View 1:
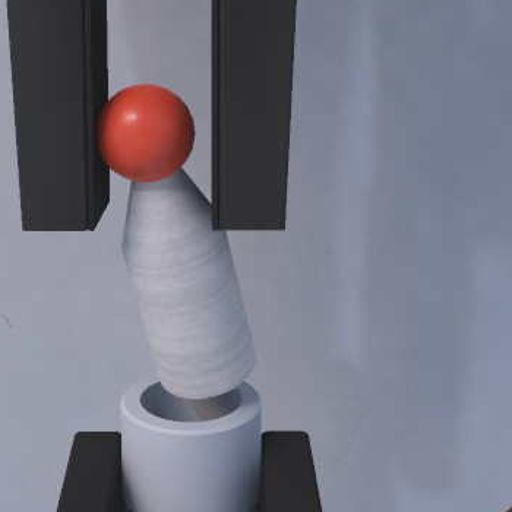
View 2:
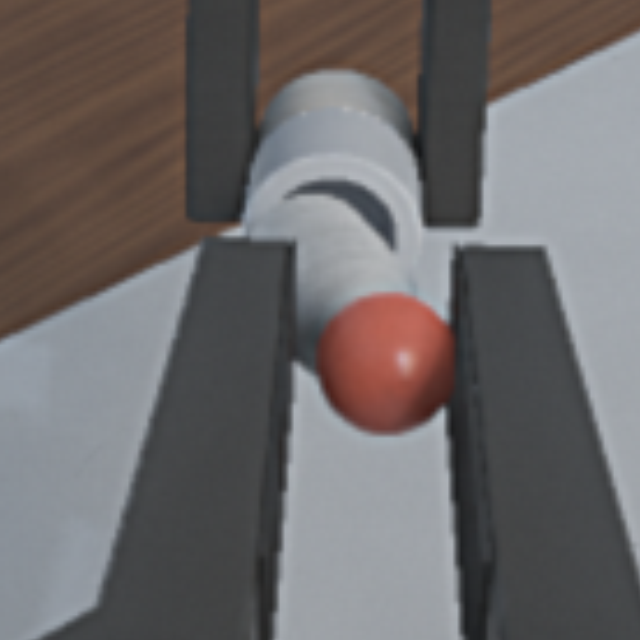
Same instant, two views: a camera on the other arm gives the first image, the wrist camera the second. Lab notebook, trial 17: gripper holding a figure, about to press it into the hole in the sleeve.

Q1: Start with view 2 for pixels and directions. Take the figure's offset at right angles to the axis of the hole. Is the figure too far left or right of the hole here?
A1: left
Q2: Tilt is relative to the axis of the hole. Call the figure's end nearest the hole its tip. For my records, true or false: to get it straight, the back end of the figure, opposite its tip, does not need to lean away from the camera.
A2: False
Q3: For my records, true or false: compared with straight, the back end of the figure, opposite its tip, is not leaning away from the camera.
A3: True
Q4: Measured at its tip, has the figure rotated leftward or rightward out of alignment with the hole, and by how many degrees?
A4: Leftward, 12°
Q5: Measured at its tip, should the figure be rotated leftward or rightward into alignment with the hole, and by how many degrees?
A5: Rightward, 12°
